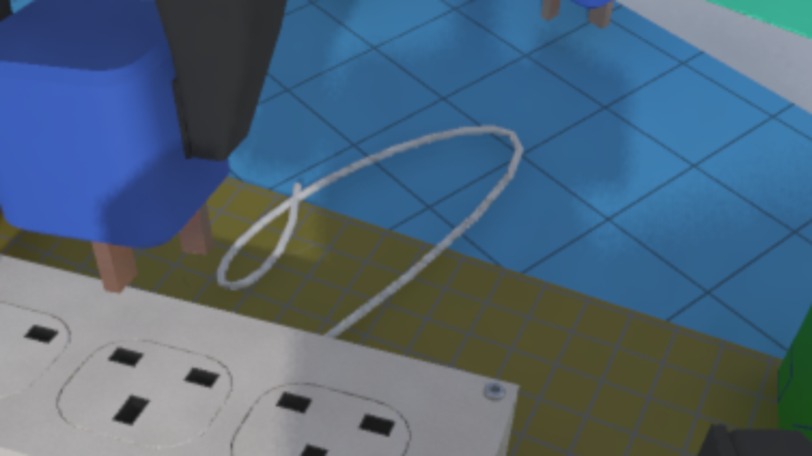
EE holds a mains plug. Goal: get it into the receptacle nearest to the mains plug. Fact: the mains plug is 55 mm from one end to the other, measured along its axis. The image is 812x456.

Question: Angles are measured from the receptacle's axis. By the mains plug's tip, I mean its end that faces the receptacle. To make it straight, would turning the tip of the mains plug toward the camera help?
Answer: No

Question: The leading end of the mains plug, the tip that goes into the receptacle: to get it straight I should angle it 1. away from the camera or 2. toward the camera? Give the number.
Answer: 1

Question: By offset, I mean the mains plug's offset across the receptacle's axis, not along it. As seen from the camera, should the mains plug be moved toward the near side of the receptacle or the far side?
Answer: near

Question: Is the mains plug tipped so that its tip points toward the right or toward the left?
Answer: Its tip points toward the right.

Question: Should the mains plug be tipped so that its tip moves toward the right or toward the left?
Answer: Its tip should move toward the left.

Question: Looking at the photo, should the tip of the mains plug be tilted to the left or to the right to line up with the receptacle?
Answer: To the left.

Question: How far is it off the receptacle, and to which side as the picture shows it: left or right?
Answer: 3 mm to the right
